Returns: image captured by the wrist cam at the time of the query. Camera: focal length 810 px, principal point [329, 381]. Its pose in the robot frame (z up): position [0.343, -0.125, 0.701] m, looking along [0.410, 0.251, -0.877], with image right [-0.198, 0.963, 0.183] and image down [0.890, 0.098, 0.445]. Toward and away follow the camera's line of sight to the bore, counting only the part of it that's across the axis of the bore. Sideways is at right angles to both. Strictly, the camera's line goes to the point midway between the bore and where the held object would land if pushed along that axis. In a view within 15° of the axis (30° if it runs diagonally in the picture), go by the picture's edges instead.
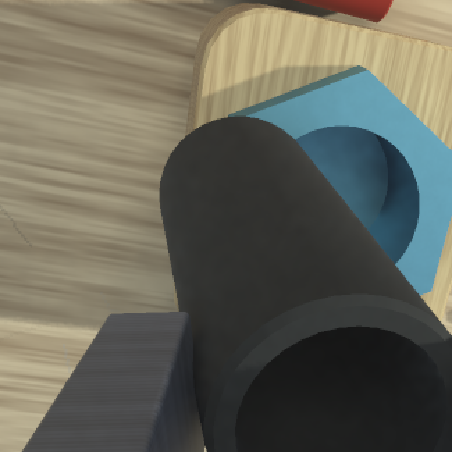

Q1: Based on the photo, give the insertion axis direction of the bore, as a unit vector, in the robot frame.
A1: [0.00, 0.00, -1.00]
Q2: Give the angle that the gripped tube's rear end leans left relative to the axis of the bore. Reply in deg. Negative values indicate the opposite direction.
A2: -1
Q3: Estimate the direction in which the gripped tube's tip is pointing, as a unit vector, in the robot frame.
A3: [-0.05, -0.07, -1.00]
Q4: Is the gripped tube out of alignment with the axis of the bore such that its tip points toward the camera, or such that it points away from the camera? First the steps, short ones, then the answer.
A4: Tip at [239, 197]
50 mm back along its center line: [291, 311]
If it were straight, that would be at [271, 289]
The difference has a component of 29.2 px away from the camera
At about 6.95 px/mm, that's 29.2 / 6.95 = 4.2 mm
Its rear end leans asin(4.2 / 50) = 5° that way, so its tip points toward the camera
Final answer: toward
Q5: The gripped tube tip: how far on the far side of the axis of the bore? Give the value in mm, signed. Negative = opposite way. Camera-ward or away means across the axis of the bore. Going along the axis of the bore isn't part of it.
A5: -12.9
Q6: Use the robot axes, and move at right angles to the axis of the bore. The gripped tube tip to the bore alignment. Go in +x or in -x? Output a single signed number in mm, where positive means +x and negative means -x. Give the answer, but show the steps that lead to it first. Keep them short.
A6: Move right ≈ 15.2 mm, along [-0.63, 0.78, 0.00]
Move away from the camera ≈ 12.9 mm, along [0.78, 0.63, 0.00]
x: 15.2 × -0.63 + 12.9 × 0.78 = 0.5 mm
Final answer: +0.5
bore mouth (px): [338, 212]
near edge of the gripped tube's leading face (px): [198, 127]
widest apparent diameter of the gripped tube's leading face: 157 px
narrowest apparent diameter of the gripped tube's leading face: 153 px
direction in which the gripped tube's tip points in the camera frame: [-0.24, -0.50, 0.83]
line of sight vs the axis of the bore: 19°
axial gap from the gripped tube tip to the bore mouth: 2.3 mm
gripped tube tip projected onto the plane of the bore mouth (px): [238, 194]
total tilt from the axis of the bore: 5°
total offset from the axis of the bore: 19.9 mm
